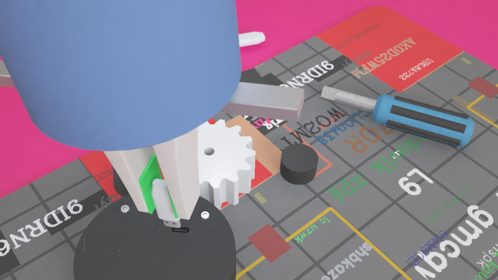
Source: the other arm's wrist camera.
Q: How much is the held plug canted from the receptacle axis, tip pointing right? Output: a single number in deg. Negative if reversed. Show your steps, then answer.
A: Tip at (172, 225)
30 mm back along its center line: (160, 182)
If it were straight, that would be at (166, 186)
The difference has a component of 4.6 px left
At about 2.35 px/mm, that's 4.6 / 2.35 = 2.0 mm
Its tail end leans asin(2.0 / 30) = 4° that way, so its tip points right
Final answer: 4
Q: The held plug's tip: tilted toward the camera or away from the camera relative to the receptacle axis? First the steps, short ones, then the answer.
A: If it were straight, the held plug would be seen about 34° from end-on
It's seen about 39° from end-on
Its tail end leans 39 - 34 = 5° away from the camera, so its tip points toward the camera
Final answer: toward
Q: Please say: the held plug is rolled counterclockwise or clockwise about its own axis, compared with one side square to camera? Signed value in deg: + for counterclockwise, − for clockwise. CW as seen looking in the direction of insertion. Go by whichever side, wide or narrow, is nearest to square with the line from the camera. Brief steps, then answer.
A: Across its tip, its midline runs from (164, 223) to (180, 226)
Square to the camera, that would run from (164, 227) to (181, 222)
So it's rolled about 33° clockwise
Final answer: -33
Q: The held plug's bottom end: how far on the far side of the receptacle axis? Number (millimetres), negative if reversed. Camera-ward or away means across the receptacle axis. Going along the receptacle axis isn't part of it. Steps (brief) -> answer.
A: Tip at (172, 225), receptacle at (180, 229)
Gap along the axis ≈ 9.9 mm
Pushed straight in, it lands at (174, 236)
Its miss has a component of 5.6 px toward the camera
Scale that way ≈ 1.73 px/mm
Offset = 5.6 / 1.73 = 3.2 mm
Final answer: -3.2
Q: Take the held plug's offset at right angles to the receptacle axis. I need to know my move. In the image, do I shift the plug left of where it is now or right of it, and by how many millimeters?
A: Right of it, 3.3 mm
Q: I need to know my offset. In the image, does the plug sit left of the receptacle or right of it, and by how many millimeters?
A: Left of it, 3.3 mm
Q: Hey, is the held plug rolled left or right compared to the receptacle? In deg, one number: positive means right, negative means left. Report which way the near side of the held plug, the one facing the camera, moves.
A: -10
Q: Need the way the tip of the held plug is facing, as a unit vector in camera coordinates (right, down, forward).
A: [0.07, 0.73, 0.69]
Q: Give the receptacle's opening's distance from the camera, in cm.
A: 26.0 cm
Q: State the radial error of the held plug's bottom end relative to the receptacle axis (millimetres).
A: 4.6
